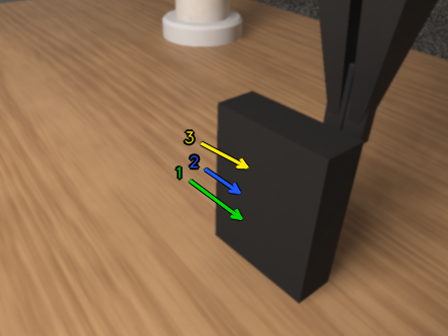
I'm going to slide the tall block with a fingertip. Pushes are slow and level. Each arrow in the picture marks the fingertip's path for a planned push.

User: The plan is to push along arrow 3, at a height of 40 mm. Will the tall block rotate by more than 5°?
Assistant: No
